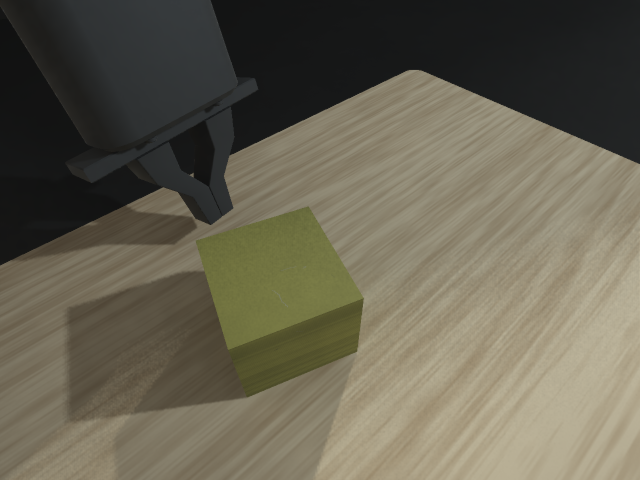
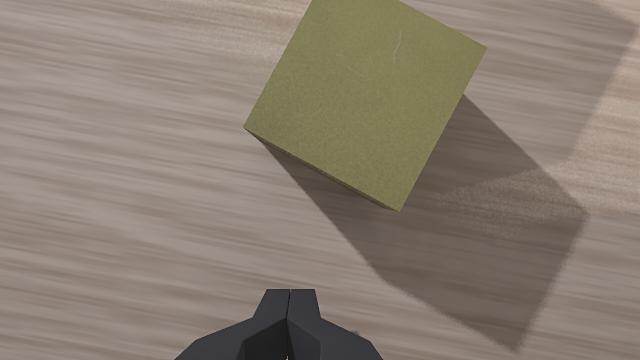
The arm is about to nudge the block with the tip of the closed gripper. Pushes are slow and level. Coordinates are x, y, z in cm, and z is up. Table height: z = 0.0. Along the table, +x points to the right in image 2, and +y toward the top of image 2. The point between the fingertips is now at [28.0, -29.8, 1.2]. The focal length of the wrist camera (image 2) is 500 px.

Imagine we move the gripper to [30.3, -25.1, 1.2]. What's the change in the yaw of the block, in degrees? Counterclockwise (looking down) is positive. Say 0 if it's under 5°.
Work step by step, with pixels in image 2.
The push goes from [290, 308] to [366, 158].
In image 2, it goes mostly up.
The center of mass is at [359, 101]. Projected to the push's height, it's at [358, 105].
The push's line passes right of the center of mass.
Pushing up, right of the center of mass, turns it counterclockwise.
Answer: 20

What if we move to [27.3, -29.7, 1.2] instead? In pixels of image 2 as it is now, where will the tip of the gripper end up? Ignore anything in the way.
[267, 303]

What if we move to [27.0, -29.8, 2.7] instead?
[252, 320]
